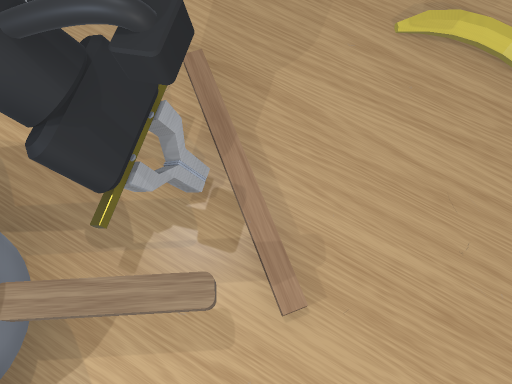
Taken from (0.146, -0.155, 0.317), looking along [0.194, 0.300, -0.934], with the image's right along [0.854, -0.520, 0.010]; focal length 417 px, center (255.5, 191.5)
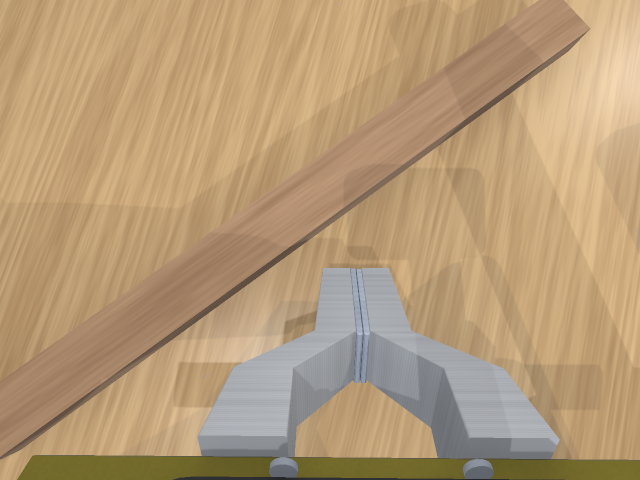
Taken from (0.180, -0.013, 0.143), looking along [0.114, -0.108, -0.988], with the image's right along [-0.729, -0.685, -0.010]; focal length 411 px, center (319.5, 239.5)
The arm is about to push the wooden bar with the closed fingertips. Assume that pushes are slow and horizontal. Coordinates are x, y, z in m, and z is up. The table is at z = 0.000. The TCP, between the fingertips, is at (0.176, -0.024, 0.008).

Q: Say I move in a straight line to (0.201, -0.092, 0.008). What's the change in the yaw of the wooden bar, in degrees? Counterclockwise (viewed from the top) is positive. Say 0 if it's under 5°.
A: 9
